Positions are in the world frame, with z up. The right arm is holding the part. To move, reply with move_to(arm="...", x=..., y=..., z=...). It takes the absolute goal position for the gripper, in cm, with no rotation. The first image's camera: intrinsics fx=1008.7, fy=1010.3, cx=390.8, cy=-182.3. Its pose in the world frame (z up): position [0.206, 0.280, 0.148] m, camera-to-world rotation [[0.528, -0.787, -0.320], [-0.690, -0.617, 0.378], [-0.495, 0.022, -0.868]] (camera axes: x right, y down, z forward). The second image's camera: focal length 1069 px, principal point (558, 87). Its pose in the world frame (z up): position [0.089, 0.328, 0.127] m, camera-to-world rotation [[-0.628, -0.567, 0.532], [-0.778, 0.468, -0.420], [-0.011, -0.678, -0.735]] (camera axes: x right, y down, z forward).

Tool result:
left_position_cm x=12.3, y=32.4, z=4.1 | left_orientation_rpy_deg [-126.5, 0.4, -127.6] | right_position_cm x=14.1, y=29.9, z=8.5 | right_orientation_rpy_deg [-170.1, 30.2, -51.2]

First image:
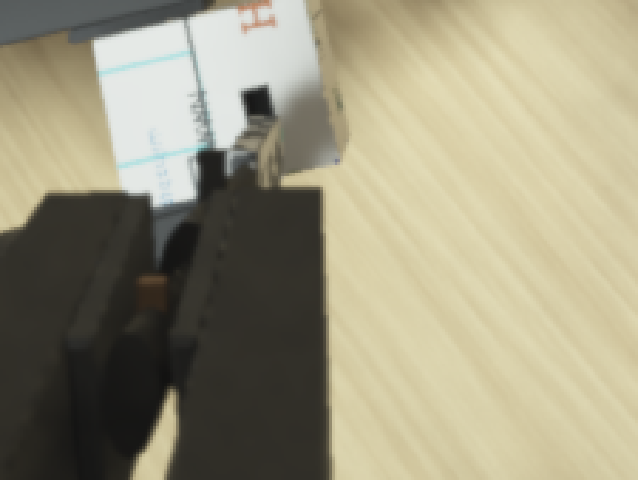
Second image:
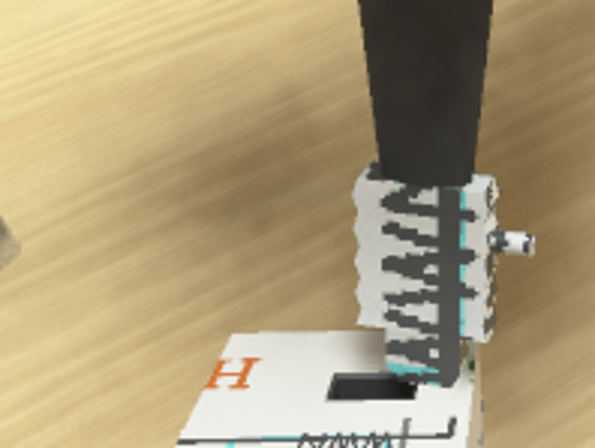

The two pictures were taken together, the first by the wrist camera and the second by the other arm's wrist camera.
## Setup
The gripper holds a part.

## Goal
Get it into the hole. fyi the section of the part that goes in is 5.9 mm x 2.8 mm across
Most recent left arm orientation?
[-126.5, 0.4, -127.6]
